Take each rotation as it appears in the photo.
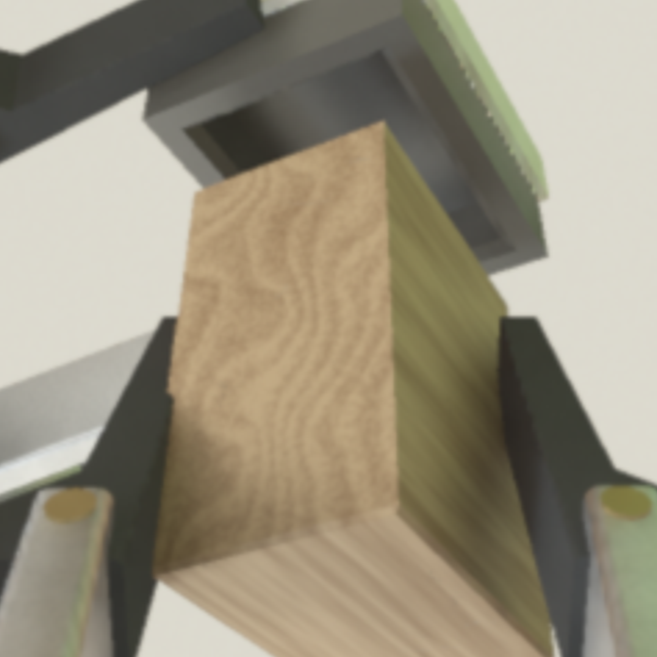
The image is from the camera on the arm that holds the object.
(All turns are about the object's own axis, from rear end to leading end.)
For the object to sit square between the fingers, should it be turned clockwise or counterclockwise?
clockwise
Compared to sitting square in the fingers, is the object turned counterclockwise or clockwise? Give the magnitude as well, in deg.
counterclockwise, 27°
